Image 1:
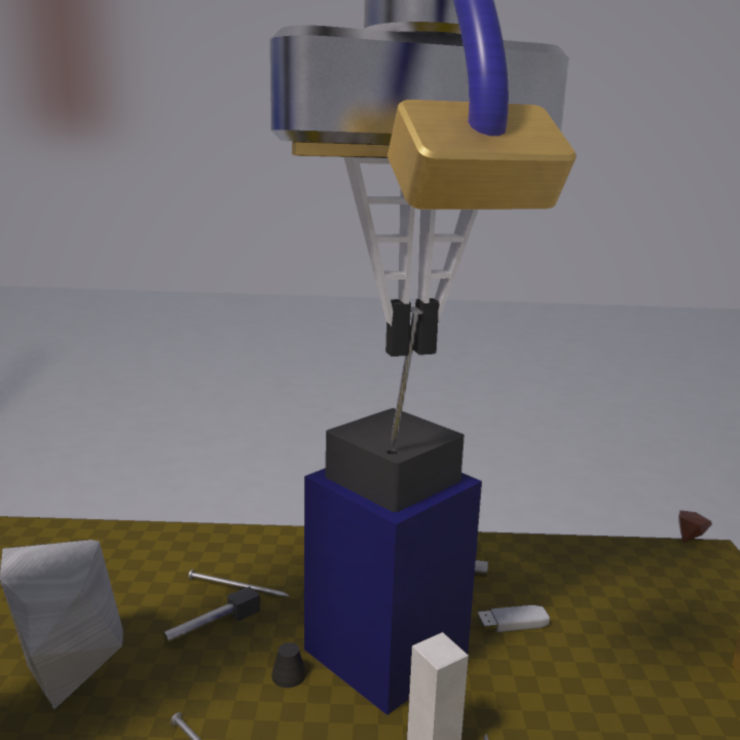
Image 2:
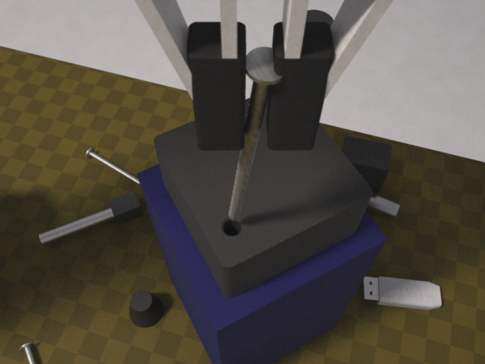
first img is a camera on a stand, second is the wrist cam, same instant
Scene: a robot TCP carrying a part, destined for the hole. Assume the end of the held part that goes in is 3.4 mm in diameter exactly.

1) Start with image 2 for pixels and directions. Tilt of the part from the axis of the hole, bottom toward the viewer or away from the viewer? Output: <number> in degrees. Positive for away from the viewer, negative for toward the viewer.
7
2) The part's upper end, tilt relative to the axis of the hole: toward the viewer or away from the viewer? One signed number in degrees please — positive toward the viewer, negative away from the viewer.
7
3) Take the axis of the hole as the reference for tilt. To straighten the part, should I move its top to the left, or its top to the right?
Top to the left
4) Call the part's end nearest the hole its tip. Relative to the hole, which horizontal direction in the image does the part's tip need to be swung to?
Right
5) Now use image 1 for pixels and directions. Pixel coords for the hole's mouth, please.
(392, 451)
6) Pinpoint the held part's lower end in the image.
(392, 445)
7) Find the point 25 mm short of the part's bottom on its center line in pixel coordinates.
(400, 403)
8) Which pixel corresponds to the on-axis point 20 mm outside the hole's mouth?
(393, 416)
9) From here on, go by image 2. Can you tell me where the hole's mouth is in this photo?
(232, 226)
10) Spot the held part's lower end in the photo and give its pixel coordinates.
(233, 220)
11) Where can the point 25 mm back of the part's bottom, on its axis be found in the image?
(240, 187)
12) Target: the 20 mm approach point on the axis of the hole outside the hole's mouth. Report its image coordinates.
(231, 194)
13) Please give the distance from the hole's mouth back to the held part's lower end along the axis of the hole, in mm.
3.2
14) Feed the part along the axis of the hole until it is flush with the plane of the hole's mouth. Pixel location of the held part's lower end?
(233, 225)
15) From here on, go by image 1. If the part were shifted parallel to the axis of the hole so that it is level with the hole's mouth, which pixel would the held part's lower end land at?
(392, 451)
